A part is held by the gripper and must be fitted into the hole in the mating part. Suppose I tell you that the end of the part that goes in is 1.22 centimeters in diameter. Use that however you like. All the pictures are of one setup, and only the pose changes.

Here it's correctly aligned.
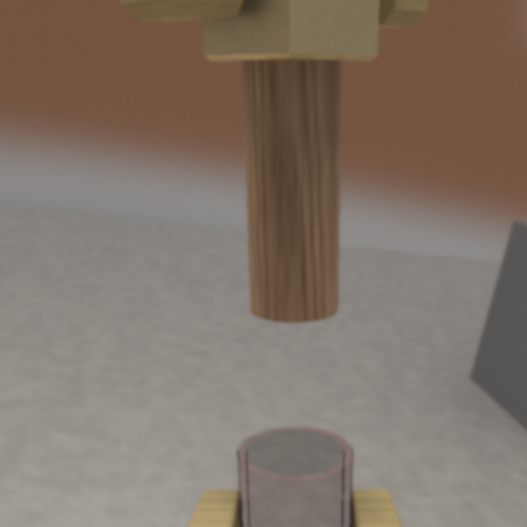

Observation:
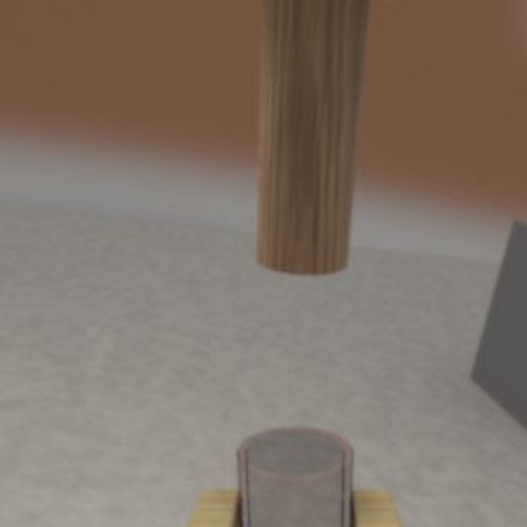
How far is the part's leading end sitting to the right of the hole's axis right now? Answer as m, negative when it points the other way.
0.0011
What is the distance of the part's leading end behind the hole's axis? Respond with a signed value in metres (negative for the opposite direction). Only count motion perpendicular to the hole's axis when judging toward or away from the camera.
-0.0013

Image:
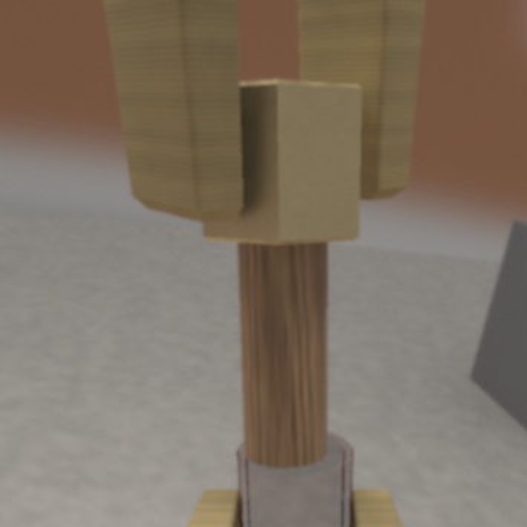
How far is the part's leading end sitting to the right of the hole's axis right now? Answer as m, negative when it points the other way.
-0.0014
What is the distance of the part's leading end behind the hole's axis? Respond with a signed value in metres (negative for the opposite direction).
-0.0020

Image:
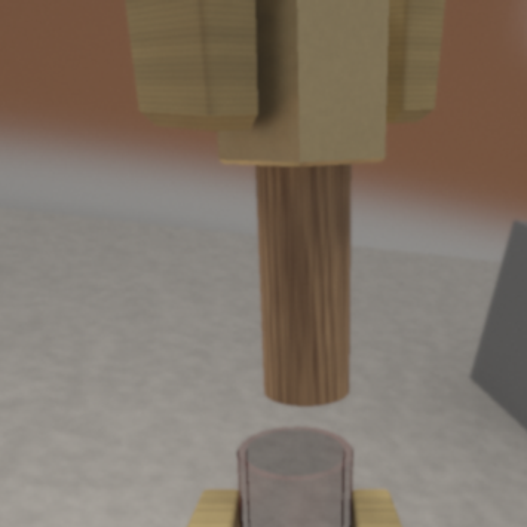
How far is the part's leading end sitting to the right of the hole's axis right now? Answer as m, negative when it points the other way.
0.0017
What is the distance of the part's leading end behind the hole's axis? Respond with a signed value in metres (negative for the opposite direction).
-0.0021

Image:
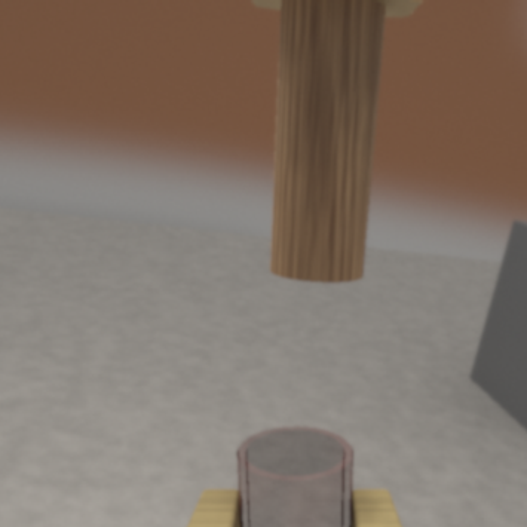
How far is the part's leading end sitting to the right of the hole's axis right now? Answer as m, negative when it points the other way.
0.0031
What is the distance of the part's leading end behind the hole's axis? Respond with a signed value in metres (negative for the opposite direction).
-0.0036

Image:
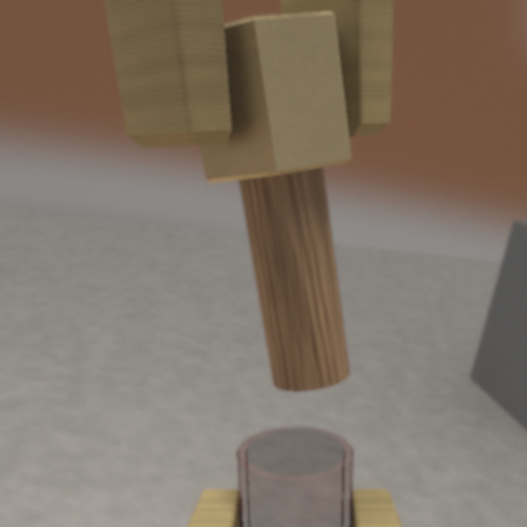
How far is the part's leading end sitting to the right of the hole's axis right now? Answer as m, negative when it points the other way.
0.0025
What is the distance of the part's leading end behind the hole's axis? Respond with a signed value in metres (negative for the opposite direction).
0.0083

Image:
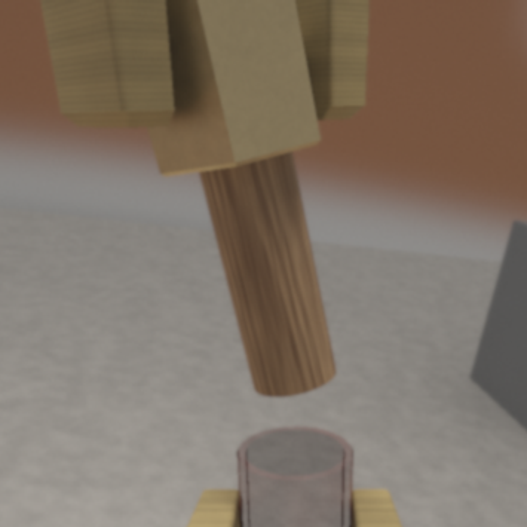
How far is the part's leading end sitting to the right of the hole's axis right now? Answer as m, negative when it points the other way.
0.0000
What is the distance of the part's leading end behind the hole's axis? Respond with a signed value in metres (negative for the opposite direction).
0.0000

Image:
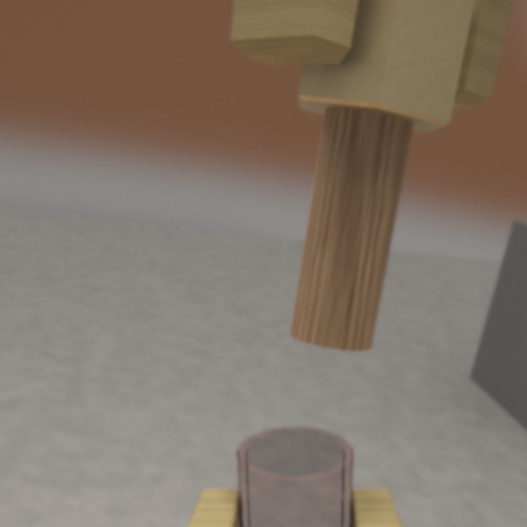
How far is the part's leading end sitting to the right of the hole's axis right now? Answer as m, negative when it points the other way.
0.0053
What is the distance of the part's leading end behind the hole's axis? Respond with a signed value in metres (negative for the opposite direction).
0.0044
